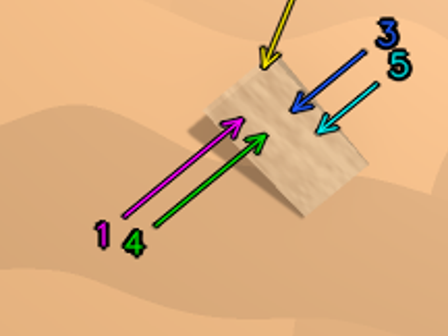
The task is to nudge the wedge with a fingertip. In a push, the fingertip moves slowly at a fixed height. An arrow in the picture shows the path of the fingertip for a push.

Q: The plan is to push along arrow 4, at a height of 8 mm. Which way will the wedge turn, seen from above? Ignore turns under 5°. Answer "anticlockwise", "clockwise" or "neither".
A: neither
